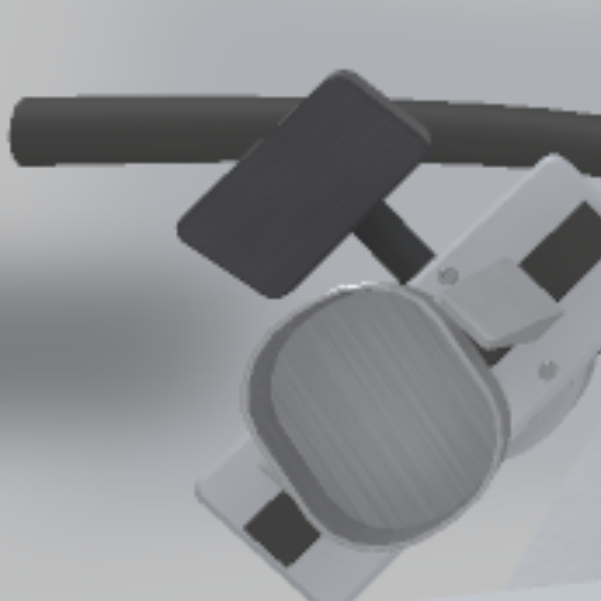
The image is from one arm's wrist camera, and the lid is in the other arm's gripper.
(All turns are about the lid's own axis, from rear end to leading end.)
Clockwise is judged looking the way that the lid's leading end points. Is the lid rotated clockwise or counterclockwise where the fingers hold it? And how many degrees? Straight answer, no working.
12 degrees counterclockwise

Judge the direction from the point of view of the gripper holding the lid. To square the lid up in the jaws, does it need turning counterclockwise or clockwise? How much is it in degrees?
12 degrees clockwise
